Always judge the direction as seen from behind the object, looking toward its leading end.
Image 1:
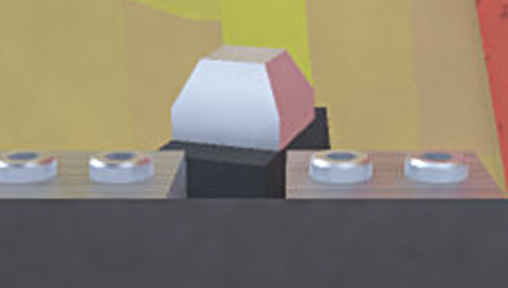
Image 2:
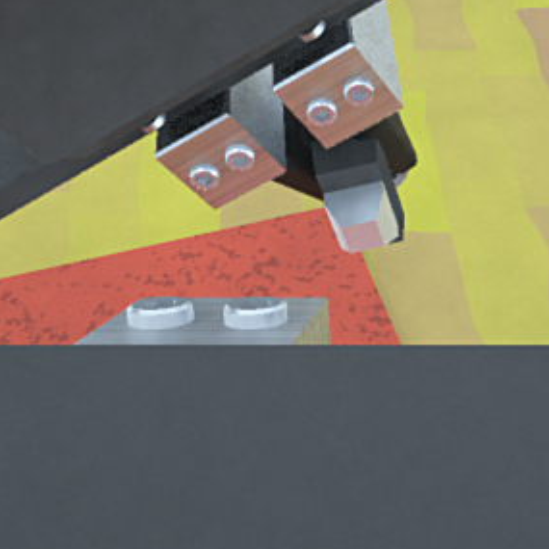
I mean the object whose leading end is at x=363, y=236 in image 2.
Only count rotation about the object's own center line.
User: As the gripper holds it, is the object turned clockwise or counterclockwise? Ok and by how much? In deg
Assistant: 18 degrees counterclockwise
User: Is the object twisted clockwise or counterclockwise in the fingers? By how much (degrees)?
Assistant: 18 degrees counterclockwise
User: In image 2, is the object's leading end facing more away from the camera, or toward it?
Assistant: toward
